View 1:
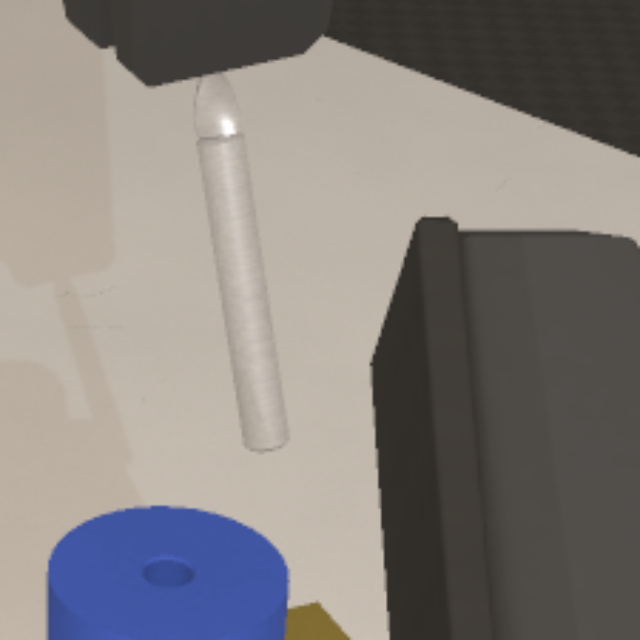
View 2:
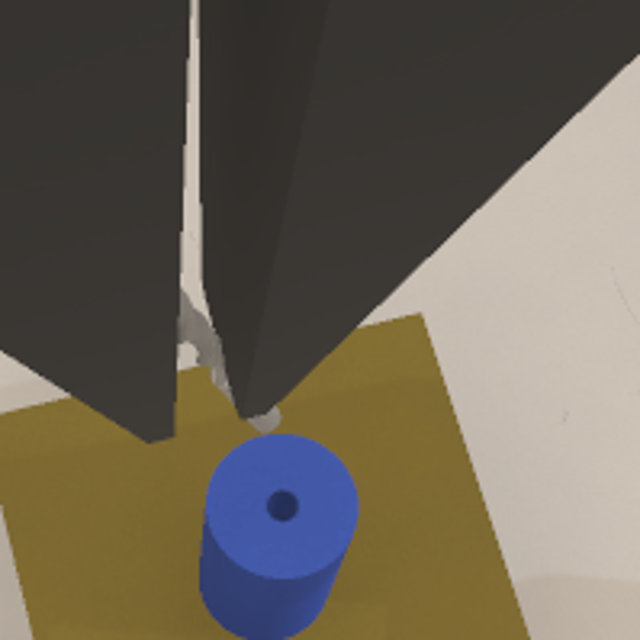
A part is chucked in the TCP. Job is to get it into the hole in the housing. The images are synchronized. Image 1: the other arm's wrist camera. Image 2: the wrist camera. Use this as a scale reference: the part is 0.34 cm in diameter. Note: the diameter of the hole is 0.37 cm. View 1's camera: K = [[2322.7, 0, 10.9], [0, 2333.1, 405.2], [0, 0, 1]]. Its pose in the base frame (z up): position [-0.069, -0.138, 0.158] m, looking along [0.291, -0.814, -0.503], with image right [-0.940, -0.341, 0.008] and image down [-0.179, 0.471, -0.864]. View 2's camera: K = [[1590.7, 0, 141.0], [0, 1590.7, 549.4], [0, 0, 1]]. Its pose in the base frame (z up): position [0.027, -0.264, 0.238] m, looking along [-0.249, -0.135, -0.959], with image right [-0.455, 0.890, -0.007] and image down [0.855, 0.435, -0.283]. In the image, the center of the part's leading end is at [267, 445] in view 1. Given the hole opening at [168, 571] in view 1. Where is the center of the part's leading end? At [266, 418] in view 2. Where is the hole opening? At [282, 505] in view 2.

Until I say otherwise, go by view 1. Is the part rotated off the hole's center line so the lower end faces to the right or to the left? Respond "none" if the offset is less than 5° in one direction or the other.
right
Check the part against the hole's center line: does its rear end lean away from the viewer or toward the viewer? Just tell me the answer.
away
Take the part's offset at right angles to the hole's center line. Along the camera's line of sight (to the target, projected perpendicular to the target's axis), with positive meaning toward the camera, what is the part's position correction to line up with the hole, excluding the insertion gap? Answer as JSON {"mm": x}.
{"mm": 4.0}
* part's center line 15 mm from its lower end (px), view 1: [237, 249]
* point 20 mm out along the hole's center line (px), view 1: [180, 334]
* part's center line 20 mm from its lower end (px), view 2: [232, 378]
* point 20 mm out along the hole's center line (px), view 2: [296, 446]
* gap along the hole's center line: 9.0 mm
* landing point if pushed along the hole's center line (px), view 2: [261, 445]
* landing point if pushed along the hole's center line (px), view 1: [259, 548]
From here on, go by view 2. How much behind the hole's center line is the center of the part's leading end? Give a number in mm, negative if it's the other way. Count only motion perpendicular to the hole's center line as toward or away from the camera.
6.7
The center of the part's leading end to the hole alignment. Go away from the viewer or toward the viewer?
toward
